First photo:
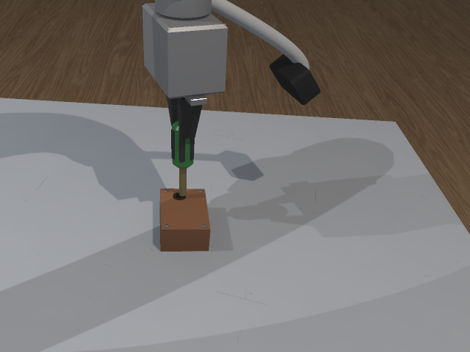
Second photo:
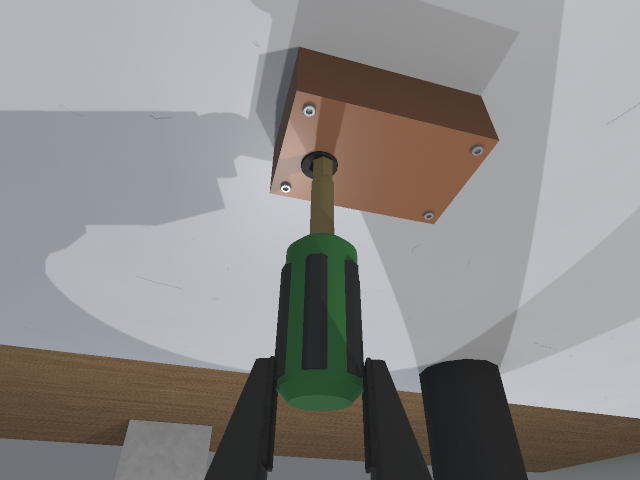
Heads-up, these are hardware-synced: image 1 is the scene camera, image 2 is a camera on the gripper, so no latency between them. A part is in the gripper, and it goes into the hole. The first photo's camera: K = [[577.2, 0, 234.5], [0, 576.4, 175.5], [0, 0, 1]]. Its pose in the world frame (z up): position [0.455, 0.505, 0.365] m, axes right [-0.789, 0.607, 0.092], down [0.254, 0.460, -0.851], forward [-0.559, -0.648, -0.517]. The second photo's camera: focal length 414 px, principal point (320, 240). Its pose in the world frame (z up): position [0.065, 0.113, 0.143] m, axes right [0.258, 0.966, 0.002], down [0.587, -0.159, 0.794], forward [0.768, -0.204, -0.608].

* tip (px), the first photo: (182, 194)
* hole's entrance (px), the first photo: (179, 195)
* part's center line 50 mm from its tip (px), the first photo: (182, 153)
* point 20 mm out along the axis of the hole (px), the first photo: (180, 179)
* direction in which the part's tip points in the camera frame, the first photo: [-0.05, 0.85, 0.52]
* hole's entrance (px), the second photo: (319, 167)
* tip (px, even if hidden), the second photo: (322, 163)
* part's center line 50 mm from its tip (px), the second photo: (321, 284)
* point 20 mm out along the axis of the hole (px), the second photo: (319, 207)
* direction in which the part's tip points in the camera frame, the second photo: [0.01, -0.82, 0.58]
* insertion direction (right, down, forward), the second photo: [0.00, -0.79, 0.61]
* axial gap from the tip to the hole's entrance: 1.5 mm
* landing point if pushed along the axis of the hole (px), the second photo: (322, 160)
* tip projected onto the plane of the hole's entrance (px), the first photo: (182, 195)
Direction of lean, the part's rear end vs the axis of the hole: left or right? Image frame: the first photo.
left
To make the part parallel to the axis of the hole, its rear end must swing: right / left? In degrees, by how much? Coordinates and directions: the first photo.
right, 2.5 deg
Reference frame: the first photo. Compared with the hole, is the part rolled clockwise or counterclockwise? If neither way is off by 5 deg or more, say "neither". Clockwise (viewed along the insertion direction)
counterclockwise
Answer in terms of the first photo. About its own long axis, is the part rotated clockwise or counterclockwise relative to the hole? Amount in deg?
counterclockwise, 15.4 deg
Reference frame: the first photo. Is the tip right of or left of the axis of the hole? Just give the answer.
right
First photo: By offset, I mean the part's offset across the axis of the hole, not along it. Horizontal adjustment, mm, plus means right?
-3.5 mm
